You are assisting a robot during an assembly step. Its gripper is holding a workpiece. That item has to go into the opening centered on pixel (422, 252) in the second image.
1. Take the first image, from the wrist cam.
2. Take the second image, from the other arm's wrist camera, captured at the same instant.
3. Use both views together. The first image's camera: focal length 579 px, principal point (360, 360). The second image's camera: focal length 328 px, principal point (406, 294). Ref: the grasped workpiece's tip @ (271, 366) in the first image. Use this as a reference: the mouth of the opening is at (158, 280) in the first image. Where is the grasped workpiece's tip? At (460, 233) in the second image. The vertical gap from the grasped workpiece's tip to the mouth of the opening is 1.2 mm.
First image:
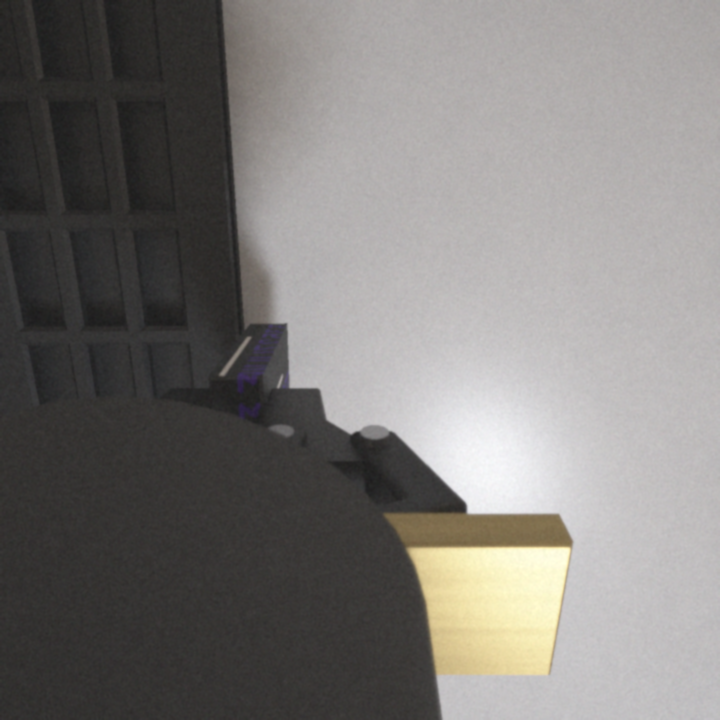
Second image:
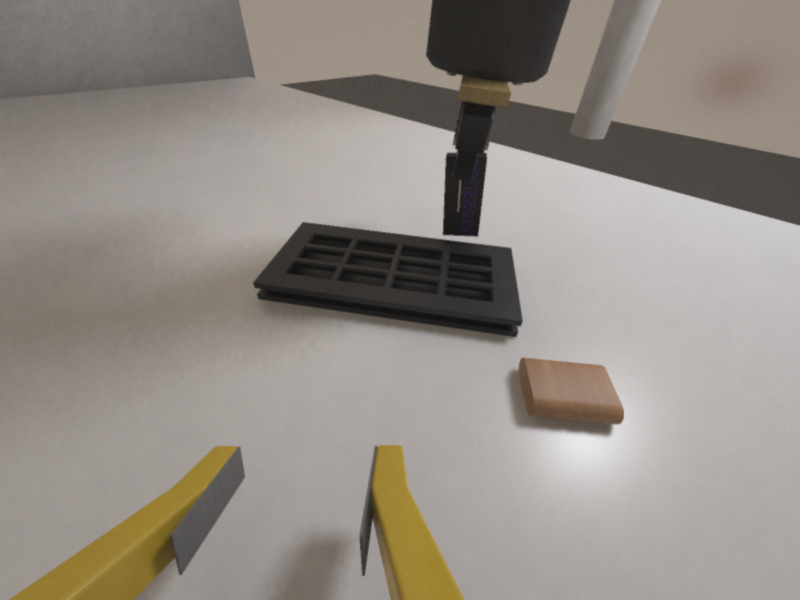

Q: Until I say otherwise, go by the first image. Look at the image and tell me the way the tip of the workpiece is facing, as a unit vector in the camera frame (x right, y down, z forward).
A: [-0.03, -0.25, 0.97]

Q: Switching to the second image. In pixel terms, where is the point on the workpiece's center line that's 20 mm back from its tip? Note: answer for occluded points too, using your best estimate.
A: (462, 205)

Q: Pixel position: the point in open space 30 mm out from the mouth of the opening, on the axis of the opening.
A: (426, 209)

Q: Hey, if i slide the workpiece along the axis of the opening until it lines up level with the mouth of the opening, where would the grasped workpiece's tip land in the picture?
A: (460, 234)

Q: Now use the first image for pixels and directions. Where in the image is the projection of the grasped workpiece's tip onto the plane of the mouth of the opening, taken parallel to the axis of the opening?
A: (271, 364)

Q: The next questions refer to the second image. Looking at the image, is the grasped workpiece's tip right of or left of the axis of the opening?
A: right

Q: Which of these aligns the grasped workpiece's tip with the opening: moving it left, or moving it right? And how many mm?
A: 24 mm left

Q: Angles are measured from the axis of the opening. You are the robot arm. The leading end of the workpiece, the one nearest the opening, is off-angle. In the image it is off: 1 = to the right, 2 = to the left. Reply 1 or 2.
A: 1

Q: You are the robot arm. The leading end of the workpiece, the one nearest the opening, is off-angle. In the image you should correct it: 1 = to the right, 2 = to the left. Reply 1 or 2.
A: 2

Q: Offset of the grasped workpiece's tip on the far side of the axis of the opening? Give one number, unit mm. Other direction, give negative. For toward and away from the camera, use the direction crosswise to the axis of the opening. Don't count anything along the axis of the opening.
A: 28

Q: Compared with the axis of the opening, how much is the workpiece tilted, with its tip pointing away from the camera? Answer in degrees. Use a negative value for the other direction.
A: -1

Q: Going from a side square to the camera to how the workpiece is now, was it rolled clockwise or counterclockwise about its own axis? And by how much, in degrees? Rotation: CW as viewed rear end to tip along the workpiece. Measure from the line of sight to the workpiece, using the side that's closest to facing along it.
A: 0°
